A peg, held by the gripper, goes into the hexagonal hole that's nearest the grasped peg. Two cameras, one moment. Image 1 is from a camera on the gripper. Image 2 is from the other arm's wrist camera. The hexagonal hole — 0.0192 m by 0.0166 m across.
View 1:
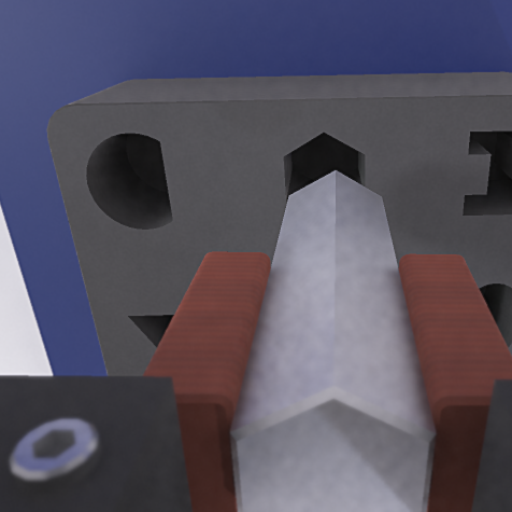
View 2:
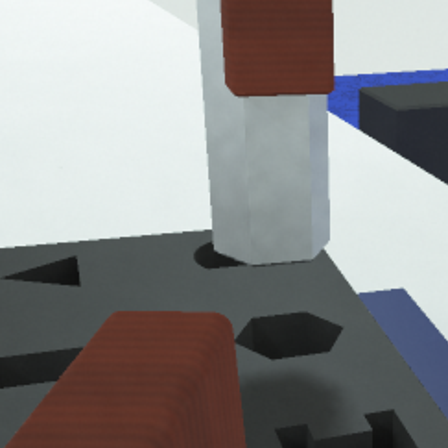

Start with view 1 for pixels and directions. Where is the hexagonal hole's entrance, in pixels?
(325, 178)
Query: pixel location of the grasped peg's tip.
(335, 219)
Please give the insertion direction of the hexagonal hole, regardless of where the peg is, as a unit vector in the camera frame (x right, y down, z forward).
[-0.03, -0.43, 0.90]
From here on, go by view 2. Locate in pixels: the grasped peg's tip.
(273, 248)
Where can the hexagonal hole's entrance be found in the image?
(289, 334)
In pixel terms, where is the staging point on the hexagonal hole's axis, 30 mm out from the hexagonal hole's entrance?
(283, 165)
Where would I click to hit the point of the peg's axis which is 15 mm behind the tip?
(269, 158)
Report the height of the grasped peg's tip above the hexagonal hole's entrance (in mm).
17
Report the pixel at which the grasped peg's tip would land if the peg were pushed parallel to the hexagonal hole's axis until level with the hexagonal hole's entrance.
(277, 340)
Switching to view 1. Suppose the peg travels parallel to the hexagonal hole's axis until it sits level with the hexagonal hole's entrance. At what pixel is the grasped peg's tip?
(333, 190)
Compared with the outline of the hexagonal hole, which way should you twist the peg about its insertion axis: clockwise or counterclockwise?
Twist it counterclockwise.
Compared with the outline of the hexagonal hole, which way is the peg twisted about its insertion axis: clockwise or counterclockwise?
It's twisted clockwise.
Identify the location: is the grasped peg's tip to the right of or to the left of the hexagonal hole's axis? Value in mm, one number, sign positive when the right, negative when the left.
+2
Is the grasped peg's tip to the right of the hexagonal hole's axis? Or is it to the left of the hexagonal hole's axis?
right
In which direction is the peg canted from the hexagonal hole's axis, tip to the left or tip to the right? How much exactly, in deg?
1° right
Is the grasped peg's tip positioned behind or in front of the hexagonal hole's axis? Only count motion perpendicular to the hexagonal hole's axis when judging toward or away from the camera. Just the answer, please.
behind
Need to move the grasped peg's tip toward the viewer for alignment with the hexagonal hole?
yes
